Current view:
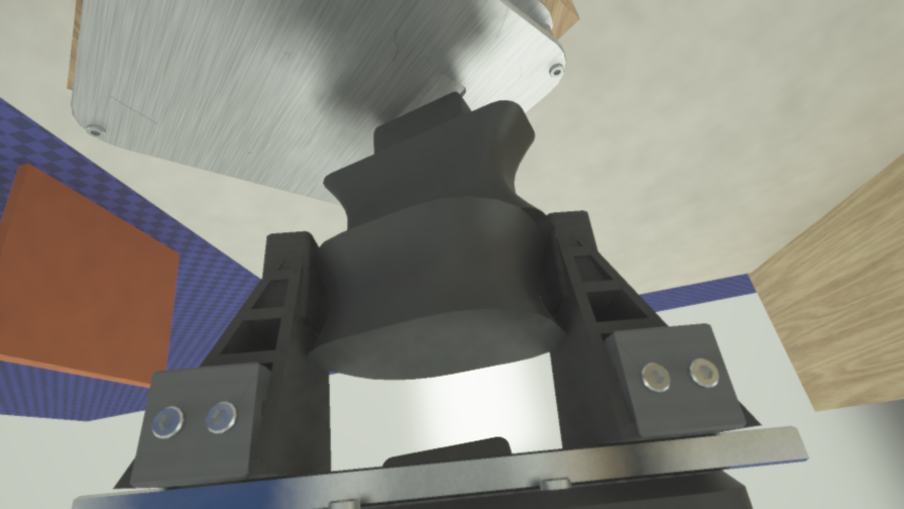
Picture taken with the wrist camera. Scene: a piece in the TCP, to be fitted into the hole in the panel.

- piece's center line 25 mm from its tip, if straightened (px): [434, 193]
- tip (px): [421, 119]

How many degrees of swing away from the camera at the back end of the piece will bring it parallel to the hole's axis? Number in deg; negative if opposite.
1.2

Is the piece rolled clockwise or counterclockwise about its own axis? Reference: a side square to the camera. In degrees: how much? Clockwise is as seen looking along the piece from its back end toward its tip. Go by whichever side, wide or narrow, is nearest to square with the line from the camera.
27.4° counterclockwise
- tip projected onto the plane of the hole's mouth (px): [420, 111]
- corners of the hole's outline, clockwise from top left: [437, 71], [470, 89], [407, 152], [375, 141]

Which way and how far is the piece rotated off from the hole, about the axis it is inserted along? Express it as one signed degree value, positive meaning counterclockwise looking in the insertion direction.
-23.0°

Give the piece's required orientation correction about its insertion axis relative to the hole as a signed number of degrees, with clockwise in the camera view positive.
-23.0°

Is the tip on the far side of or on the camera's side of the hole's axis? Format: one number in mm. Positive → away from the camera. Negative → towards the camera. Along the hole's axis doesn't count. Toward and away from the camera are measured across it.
-2.0

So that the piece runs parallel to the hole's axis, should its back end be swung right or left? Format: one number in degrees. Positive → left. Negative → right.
-4.0
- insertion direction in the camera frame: [-0.16, -0.89, 0.43]

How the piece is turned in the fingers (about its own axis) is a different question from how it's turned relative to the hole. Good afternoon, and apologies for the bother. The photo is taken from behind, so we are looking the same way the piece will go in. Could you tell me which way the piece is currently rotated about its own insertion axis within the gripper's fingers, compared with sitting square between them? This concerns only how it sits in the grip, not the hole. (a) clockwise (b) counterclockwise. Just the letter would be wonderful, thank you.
b

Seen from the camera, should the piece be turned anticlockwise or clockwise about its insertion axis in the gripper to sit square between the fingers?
Clockwise
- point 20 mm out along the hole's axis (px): [430, 172]
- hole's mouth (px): [420, 116]
